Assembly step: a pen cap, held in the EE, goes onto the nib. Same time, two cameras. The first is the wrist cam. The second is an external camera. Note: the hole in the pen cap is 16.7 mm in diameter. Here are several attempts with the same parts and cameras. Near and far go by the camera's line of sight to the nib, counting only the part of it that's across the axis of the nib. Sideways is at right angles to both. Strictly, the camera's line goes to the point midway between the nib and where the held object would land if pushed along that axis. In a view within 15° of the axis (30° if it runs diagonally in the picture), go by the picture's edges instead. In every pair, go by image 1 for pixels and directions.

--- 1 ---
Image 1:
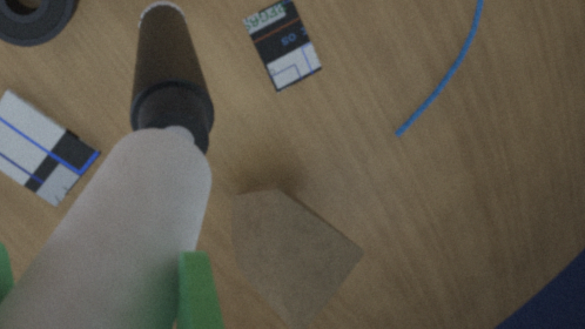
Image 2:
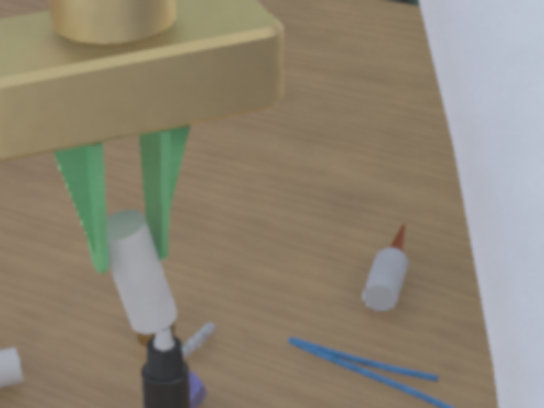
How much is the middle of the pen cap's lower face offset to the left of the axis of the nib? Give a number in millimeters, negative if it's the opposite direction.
3.5
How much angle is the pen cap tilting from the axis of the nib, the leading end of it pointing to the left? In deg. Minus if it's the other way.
-14

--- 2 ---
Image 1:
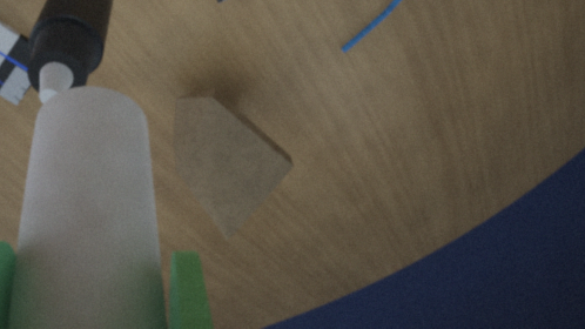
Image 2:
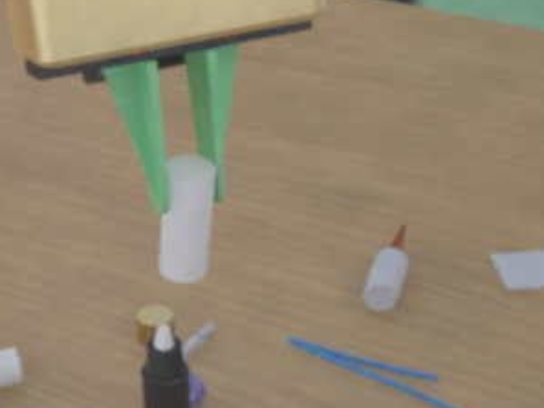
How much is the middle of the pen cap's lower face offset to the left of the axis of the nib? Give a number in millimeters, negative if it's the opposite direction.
-9.2
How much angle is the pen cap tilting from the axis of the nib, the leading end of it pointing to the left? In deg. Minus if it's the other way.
5

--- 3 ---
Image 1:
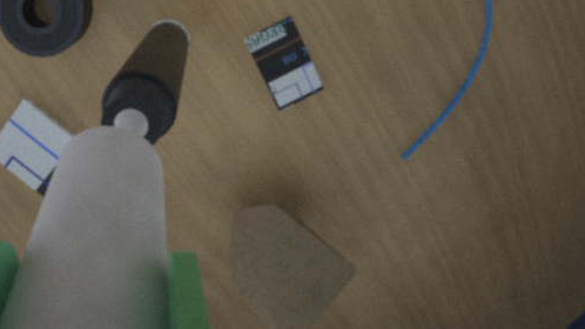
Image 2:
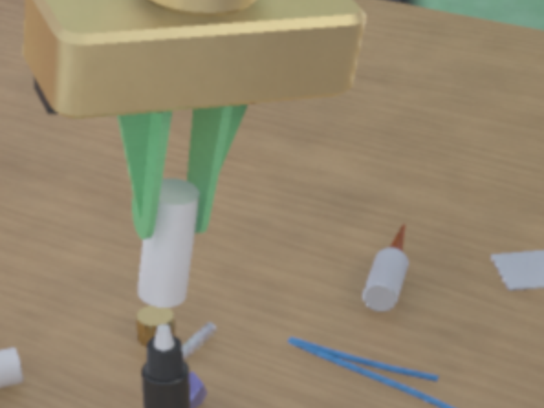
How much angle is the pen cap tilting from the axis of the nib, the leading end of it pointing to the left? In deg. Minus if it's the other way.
8

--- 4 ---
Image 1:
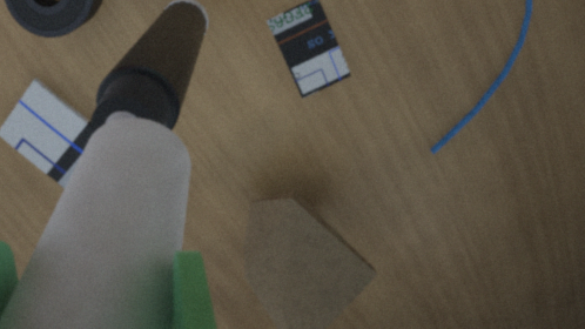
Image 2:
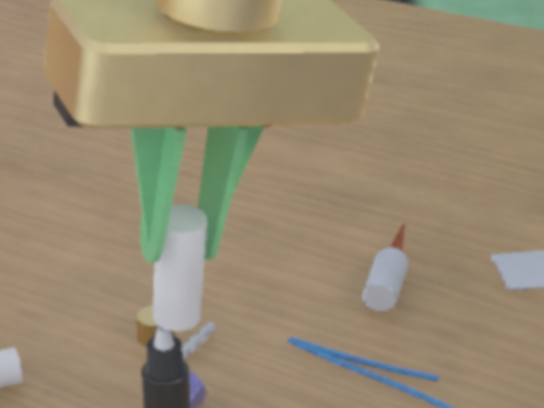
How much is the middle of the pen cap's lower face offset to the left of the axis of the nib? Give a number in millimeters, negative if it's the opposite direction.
-5.3
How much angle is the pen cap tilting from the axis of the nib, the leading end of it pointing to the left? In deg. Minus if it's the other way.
5

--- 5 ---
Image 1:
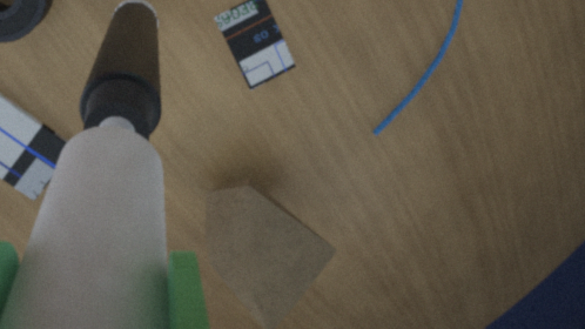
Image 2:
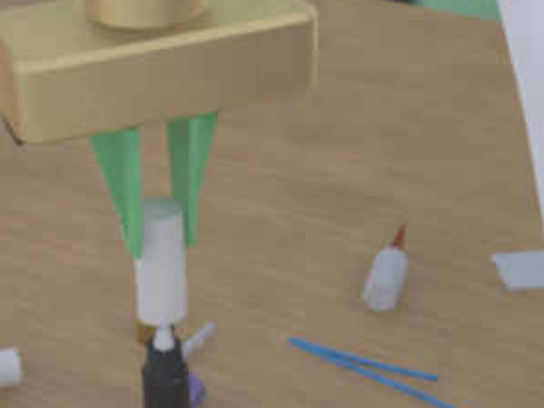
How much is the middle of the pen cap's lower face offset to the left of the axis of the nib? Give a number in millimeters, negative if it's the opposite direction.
0.0
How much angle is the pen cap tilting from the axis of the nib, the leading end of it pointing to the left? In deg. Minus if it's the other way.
0

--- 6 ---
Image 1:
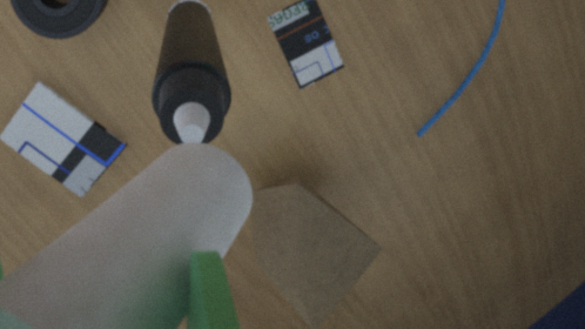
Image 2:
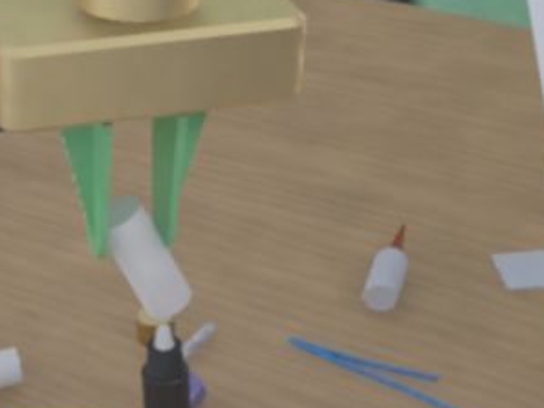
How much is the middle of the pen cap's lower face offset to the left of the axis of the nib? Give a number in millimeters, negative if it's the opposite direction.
-1.4
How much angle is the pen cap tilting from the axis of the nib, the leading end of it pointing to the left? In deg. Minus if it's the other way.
-23
